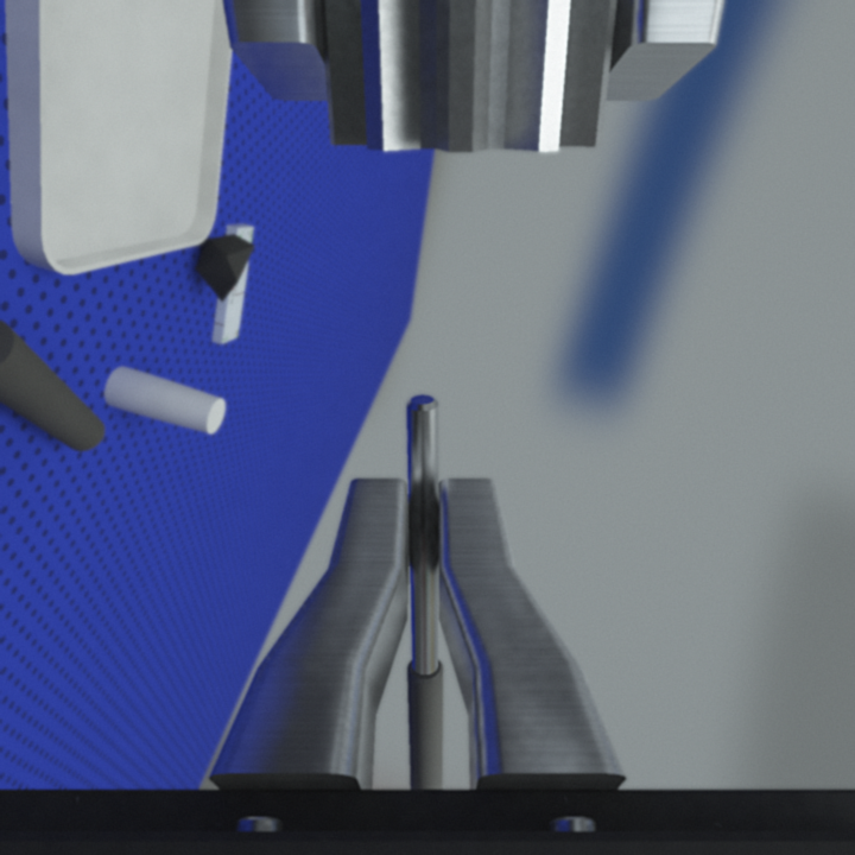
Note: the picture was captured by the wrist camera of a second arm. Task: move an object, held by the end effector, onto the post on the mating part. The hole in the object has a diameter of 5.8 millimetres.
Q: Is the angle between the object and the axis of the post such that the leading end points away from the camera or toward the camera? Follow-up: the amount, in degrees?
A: 0°

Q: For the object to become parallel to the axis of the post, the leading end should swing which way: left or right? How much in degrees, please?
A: 0°

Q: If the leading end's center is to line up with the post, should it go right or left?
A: Left

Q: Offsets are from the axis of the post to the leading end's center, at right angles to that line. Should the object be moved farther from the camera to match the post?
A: Yes
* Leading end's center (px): [465, 141]
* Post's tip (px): [422, 399]
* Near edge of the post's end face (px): [422, 404]
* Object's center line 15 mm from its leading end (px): [468, 2]
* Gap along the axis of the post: 38 mm
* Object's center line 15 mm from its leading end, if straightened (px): [468, 2]
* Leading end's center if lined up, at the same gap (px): [419, 140]
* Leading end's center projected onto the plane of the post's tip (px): [460, 406]
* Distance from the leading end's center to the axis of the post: 6 mm
